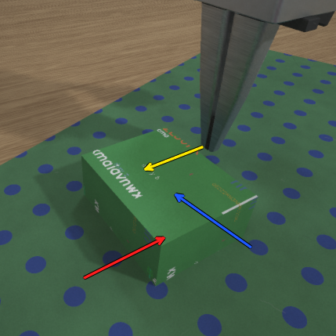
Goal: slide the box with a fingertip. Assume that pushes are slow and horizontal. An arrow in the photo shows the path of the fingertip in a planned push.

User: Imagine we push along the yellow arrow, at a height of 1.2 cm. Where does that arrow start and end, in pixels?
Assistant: From [202, 147] to [145, 169]

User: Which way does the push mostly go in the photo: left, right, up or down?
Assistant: left

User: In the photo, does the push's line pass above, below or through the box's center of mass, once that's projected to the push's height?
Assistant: Above it

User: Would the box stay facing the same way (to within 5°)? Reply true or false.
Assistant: false
